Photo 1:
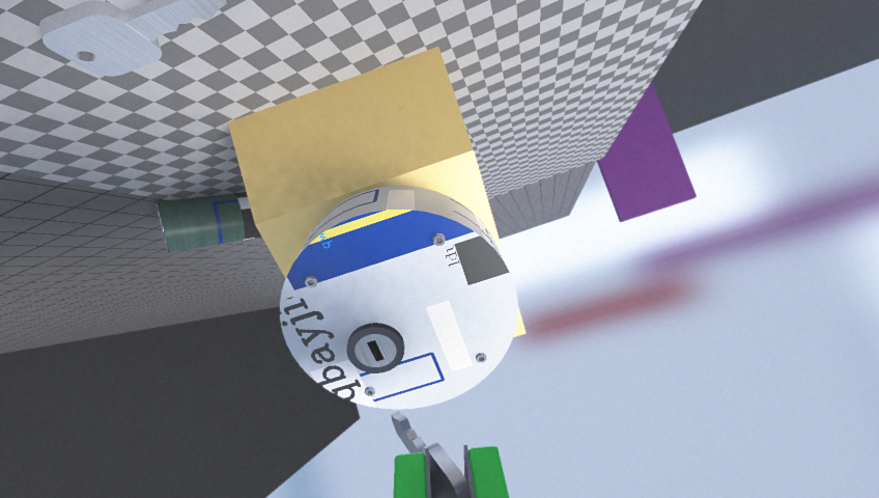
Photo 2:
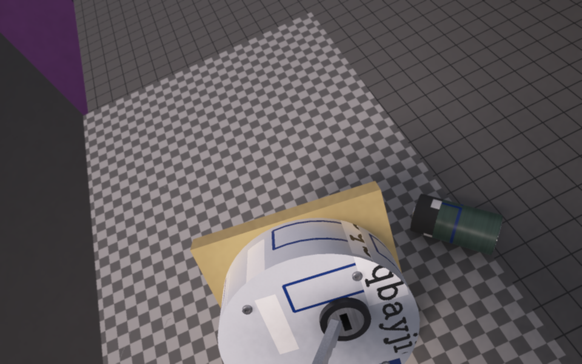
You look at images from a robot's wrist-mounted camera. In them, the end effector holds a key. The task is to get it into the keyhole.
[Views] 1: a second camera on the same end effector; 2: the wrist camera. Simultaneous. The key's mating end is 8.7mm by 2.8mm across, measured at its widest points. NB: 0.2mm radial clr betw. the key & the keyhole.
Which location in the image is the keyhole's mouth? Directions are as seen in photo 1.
x=375, y=350

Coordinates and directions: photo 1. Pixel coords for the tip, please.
x=395, y=416

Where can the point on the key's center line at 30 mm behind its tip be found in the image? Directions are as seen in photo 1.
x=441, y=480

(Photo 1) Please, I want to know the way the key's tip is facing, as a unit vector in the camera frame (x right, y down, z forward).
[-0.52, -0.27, 0.81]

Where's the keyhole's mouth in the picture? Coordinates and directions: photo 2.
x=345, y=322

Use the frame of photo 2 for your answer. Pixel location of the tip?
x=337, y=322

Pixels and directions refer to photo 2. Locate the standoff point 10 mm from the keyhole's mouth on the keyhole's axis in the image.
x=350, y=342

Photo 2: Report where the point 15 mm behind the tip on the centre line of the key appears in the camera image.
x=323, y=358

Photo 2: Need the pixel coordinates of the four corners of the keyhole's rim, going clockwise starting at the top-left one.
x=338, y=315, x=346, y=312, x=352, y=329, x=344, y=331

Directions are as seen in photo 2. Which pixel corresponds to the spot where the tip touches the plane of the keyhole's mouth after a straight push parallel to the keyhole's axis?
x=330, y=292

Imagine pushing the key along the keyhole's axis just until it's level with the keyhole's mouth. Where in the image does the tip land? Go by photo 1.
x=396, y=383

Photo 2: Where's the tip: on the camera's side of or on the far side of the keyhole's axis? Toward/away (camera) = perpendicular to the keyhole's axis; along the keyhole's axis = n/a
camera's side

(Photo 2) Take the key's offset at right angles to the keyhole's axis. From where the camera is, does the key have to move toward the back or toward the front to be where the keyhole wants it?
back

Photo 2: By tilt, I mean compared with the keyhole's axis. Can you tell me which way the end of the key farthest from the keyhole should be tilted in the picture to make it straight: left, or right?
Right

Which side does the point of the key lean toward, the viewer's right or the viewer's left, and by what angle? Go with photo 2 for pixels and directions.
The viewer's right, 27.9°

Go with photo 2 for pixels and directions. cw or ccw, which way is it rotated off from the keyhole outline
cw

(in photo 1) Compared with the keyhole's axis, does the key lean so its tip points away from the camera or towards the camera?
away
